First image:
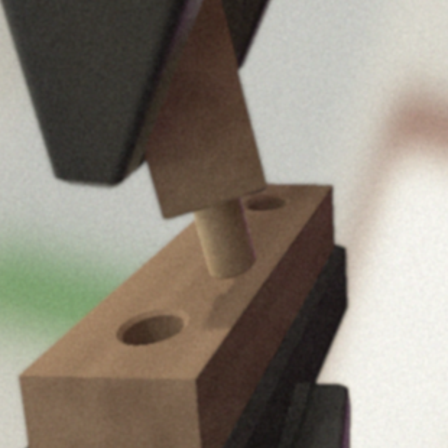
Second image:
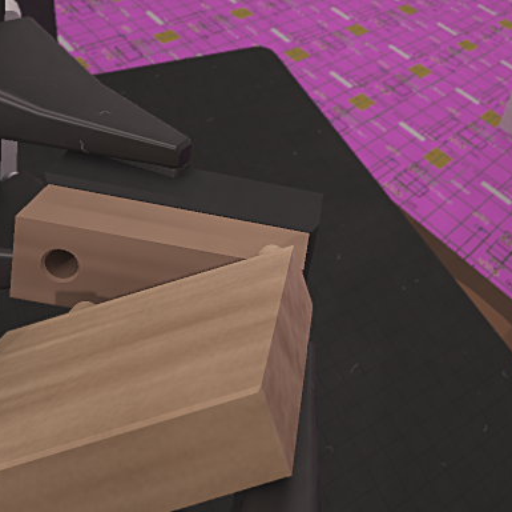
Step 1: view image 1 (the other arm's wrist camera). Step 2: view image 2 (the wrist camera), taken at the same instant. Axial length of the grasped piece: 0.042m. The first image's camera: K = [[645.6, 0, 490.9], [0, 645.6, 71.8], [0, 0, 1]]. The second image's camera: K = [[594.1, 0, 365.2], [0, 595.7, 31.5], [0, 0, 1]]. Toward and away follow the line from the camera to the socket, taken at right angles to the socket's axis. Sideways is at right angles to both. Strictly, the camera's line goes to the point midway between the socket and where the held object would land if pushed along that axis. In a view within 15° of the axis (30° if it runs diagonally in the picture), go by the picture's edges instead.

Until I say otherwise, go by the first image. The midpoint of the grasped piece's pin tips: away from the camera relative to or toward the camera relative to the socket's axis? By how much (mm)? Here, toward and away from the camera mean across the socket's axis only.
Away, 4.8 mm
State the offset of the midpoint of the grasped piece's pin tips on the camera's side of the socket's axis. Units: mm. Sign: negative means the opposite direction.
-4.8
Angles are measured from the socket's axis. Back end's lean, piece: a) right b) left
b
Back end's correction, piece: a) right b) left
a
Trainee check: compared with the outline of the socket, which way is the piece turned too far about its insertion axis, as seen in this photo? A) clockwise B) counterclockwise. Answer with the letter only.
B
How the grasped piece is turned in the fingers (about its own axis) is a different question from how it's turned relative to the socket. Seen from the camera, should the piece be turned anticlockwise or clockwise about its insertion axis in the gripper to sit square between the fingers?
Clockwise
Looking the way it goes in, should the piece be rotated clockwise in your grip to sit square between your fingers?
Yes
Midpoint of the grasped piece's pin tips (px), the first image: [221, 224]
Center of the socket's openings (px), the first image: [221, 252]
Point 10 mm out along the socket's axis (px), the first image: [215, 176]
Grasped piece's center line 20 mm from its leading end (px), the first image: [181, 78]
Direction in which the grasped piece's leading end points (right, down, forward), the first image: [0.17, 0.97, 0.20]
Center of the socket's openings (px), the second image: [155, 283]
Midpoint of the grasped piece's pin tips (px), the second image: [180, 285]
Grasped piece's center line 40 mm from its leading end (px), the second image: [64, 486]
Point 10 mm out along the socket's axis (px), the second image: [133, 326]
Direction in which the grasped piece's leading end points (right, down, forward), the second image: [-0.02, -0.08, 1.00]
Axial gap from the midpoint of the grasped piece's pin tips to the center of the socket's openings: 1.7 mm
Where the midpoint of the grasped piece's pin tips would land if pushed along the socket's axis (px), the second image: [182, 278]
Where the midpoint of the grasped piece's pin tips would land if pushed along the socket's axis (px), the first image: [222, 236]
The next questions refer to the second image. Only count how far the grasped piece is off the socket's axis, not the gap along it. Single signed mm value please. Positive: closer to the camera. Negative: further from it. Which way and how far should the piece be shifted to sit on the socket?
-2.9
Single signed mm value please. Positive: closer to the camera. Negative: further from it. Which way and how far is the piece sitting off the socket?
2.9
